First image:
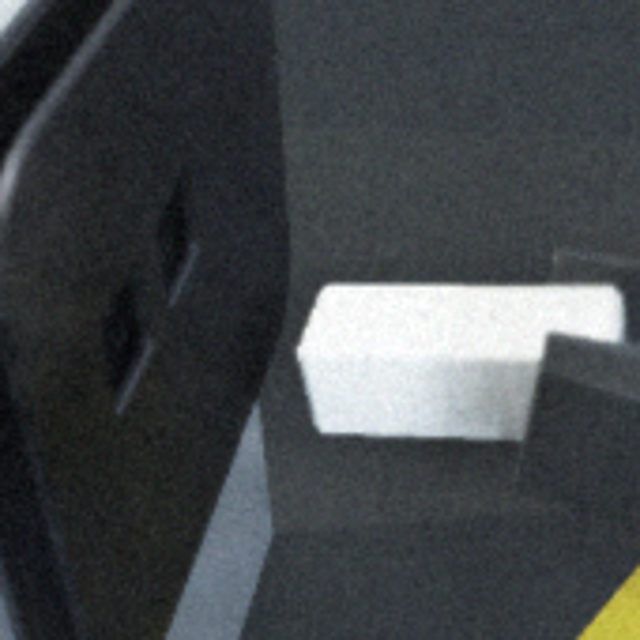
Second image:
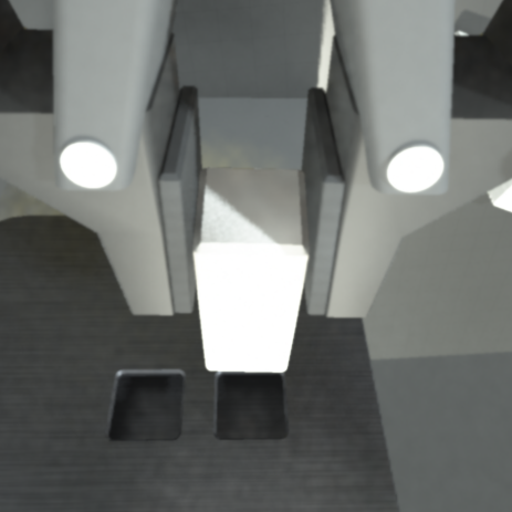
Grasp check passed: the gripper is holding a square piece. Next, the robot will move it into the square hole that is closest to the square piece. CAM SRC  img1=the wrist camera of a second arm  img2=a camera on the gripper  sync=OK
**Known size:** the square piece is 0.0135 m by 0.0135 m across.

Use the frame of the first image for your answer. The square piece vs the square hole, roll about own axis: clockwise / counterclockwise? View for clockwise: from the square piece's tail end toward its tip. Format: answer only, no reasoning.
clockwise
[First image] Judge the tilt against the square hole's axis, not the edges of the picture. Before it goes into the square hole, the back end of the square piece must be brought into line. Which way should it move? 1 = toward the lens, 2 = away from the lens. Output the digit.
2
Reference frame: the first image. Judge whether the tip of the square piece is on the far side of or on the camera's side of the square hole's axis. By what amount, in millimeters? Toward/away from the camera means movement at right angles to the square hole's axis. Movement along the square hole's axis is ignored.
1 mm to the far side
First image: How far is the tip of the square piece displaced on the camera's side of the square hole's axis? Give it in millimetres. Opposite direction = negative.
-1
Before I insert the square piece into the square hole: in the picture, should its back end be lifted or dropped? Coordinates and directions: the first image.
Dropped
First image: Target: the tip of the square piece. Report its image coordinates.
[317, 358]
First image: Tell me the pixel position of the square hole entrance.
[128, 336]
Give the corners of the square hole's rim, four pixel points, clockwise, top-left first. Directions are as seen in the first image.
[139, 259], [153, 342], [118, 414], [101, 330]
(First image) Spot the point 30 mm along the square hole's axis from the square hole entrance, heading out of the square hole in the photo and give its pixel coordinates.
[362, 363]
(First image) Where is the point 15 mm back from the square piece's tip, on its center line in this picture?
[436, 361]
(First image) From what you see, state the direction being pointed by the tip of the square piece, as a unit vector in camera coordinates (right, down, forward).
[-0.97, -0.02, 0.25]
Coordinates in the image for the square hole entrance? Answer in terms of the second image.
[250, 402]
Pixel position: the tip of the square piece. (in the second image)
[246, 335]
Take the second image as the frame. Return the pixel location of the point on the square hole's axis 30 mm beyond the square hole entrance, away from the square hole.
[253, 321]
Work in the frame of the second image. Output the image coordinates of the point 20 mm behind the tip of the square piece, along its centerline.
[249, 276]
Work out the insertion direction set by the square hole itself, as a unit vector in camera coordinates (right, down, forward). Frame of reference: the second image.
[-0.02, 0.71, 0.70]
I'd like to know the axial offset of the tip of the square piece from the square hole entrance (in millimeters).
24
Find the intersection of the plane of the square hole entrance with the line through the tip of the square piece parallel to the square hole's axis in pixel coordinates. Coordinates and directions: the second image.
[245, 398]
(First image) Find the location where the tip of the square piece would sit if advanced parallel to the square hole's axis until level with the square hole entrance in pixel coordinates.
[132, 337]
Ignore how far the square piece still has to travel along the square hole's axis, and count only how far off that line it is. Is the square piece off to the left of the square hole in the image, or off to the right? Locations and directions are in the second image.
It's off to the left.
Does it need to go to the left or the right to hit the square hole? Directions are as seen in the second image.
right
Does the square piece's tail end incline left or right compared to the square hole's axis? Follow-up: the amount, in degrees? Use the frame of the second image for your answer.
1° right
